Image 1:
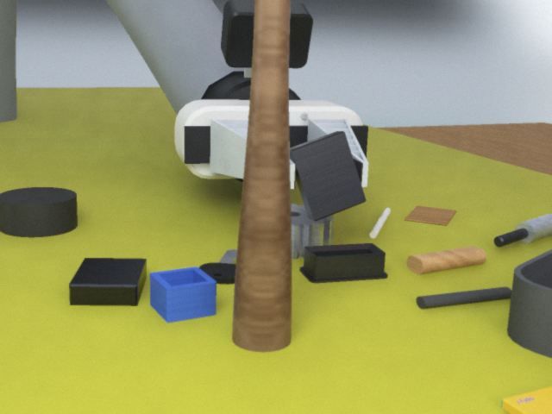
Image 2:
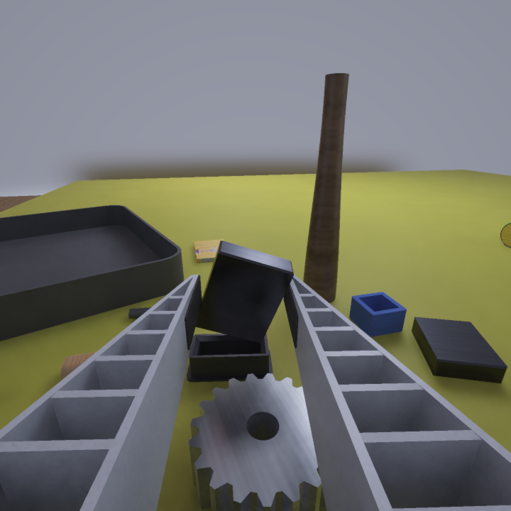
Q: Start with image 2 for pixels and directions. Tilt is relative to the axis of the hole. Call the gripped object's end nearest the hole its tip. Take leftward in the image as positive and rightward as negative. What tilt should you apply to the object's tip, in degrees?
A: -18°
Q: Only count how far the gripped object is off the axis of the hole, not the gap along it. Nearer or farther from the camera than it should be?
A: nearer
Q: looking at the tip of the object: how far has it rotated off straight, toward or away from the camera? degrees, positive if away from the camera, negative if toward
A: +10°
